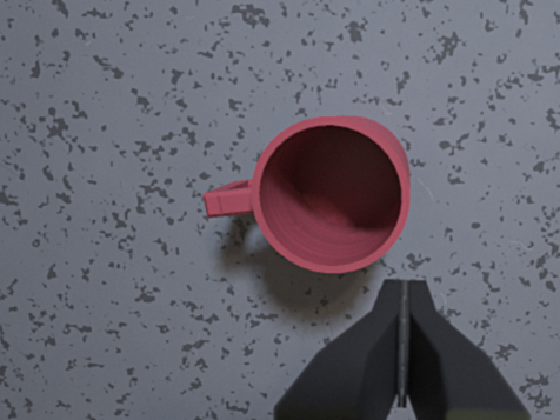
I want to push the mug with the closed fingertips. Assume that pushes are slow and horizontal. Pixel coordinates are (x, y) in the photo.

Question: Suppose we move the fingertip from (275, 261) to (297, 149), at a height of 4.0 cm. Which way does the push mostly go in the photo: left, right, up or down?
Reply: up

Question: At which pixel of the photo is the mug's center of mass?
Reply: (332, 183)

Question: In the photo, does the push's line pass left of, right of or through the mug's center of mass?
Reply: Left of it

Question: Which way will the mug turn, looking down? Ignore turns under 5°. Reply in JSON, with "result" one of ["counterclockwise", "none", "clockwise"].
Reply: {"result": "clockwise"}
